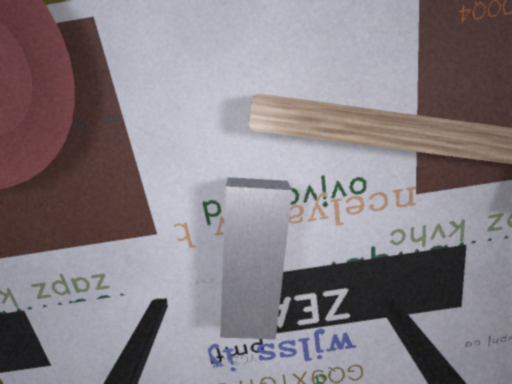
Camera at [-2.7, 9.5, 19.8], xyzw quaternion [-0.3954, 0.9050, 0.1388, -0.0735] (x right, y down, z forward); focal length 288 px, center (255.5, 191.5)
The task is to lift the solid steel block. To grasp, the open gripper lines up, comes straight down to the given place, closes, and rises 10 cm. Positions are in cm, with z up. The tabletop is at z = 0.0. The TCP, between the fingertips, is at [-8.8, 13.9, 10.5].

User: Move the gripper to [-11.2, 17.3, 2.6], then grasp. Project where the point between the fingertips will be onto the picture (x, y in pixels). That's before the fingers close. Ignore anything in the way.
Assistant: [250, 274]

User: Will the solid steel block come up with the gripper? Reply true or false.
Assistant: false

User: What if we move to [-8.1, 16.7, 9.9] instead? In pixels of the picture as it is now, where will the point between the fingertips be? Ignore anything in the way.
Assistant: [211, 321]

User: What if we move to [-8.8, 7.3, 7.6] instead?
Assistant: [380, 171]

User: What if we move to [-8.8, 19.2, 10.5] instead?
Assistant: [180, 373]

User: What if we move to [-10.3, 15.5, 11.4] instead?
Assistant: [270, 365]

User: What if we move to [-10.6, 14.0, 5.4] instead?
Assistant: [285, 262]

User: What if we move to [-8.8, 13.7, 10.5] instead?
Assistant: [277, 299]

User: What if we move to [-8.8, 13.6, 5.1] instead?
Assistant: [270, 234]
